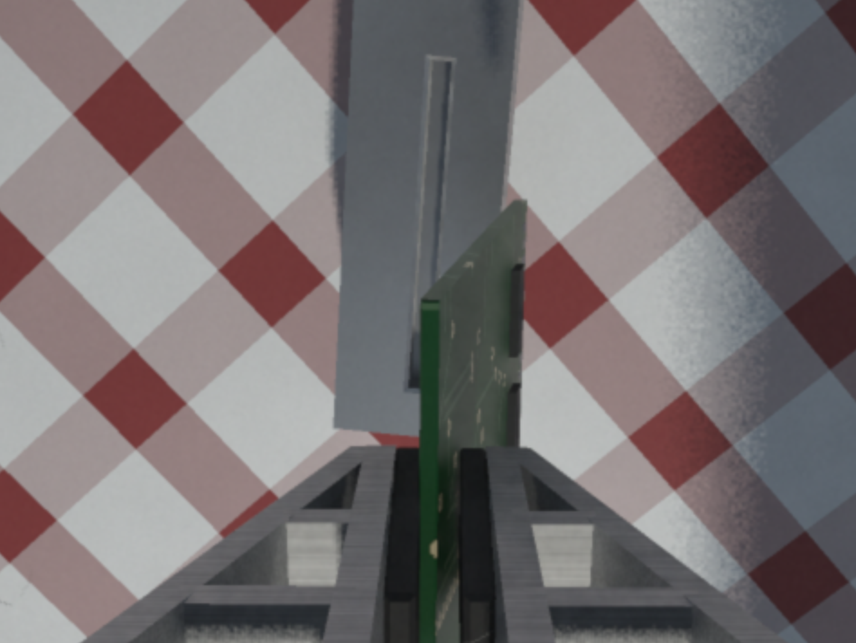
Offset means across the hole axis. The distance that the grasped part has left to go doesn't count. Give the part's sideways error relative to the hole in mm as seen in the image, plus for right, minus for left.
+14.2 mm

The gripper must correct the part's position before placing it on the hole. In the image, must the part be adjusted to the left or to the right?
To the left

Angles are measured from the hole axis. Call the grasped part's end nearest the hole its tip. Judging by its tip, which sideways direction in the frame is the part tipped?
Right

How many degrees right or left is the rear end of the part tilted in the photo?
4.8° left.

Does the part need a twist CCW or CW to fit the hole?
It needs a 3.7° twist CW.

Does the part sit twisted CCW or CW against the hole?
It sits twisted 3.7° CCW.

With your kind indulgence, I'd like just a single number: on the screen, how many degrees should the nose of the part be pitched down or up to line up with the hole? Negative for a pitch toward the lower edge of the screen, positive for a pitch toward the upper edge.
+1.9°

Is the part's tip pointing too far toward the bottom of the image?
Yes

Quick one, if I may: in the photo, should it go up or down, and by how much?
Up, 12.3 mm
